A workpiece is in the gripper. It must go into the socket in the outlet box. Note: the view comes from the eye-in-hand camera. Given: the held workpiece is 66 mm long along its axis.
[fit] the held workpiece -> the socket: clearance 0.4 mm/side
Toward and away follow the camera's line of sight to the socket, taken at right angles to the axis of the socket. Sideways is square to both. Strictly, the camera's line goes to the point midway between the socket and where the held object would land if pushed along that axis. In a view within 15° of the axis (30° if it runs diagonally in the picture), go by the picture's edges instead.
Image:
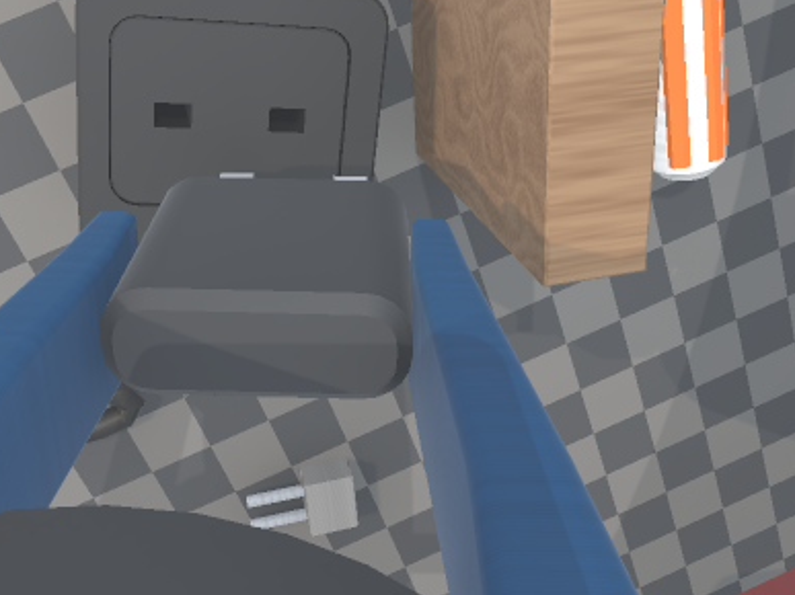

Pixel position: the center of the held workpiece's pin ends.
(294, 183)

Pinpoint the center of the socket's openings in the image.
(230, 118)

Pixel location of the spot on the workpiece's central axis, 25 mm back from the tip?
(282, 234)

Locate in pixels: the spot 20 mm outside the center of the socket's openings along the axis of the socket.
(243, 147)

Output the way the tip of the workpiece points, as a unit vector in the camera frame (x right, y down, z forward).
[0.01, -0.46, 0.89]

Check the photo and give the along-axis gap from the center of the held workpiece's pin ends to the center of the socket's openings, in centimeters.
0.59

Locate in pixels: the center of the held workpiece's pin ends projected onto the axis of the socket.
(234, 126)

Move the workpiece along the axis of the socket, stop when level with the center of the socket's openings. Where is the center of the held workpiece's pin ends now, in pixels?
(289, 174)

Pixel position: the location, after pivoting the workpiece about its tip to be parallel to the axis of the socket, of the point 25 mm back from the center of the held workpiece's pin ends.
(317, 228)

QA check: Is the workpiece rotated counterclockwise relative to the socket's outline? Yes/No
Yes

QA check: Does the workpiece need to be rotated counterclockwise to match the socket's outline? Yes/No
No

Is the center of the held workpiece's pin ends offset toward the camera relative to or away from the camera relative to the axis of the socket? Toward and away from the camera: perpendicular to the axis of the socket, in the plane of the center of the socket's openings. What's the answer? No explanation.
away

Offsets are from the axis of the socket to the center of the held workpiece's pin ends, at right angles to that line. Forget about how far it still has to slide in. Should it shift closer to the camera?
Yes

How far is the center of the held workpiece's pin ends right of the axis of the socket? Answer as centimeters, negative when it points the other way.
+0.56

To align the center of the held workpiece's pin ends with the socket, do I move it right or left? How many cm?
0.56 cm left

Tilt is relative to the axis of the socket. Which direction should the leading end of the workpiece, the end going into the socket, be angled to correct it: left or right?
left

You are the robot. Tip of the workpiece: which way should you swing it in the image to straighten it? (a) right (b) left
b
